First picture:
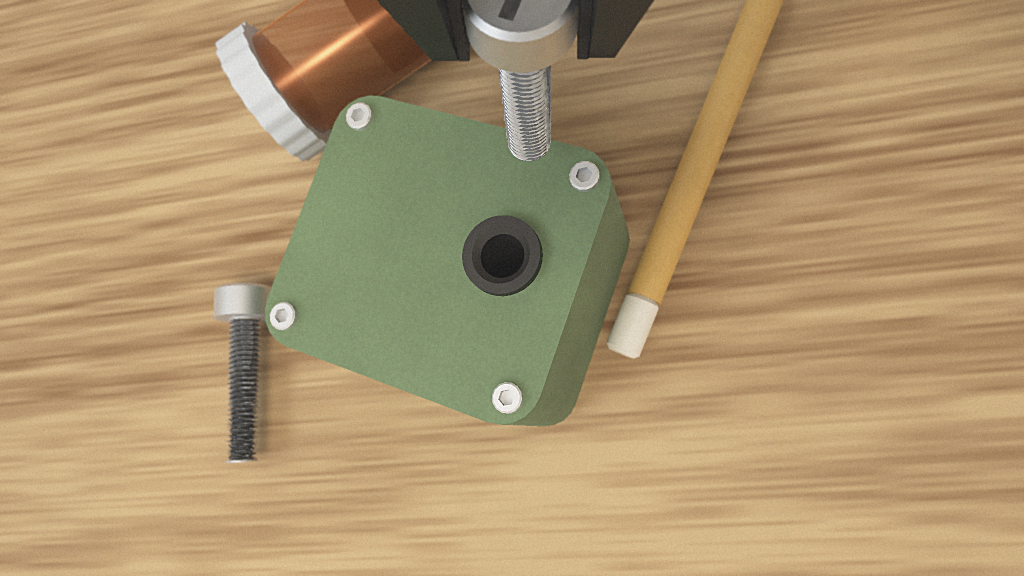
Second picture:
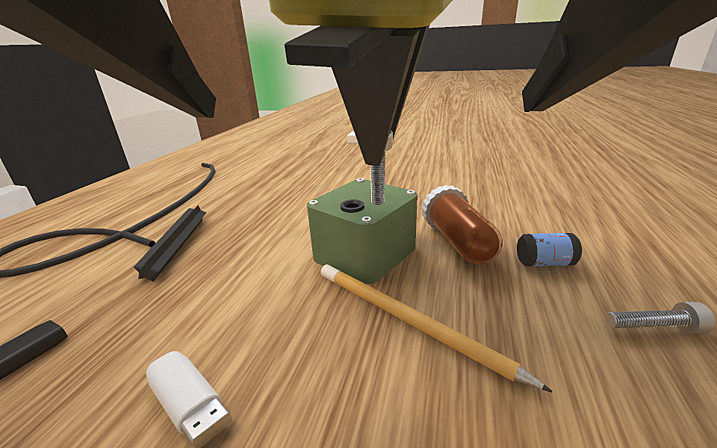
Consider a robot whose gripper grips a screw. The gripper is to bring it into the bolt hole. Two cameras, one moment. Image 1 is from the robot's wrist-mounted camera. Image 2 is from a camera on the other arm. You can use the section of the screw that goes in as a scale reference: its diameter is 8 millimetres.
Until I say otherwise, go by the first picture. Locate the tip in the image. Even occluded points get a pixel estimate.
(529, 142)
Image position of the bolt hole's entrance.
(500, 254)
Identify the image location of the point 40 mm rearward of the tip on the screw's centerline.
(521, 5)
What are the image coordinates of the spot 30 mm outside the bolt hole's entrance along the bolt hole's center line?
(450, 208)
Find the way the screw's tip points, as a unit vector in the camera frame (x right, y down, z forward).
[0.05, 0.25, 0.97]
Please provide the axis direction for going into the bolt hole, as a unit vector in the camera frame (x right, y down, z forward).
[0.24, 0.18, 0.96]
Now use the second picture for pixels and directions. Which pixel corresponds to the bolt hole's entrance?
(352, 204)
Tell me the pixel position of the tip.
(377, 202)
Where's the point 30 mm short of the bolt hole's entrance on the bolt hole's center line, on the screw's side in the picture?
(349, 158)
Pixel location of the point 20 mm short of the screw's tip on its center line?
(377, 172)
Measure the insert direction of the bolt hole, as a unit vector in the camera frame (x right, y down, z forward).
[0.04, 0.89, 0.46]
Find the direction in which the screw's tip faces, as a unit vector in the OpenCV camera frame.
[0.03, 0.78, 0.63]
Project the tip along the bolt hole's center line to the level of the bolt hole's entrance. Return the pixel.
(378, 212)
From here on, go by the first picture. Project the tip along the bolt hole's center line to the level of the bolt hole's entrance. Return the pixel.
(536, 155)
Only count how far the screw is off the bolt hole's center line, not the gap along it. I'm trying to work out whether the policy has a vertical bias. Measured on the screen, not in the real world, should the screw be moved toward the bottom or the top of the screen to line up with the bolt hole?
Bottom
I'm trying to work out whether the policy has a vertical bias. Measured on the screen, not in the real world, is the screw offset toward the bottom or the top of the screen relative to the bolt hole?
Top
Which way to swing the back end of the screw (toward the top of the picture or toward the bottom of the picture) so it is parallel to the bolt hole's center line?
down
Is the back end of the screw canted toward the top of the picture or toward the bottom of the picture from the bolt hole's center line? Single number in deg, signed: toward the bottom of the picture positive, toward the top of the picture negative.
-4.1
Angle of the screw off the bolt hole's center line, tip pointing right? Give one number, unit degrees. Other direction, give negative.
-10.7
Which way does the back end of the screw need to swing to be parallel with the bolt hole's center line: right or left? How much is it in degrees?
left, 10.7°
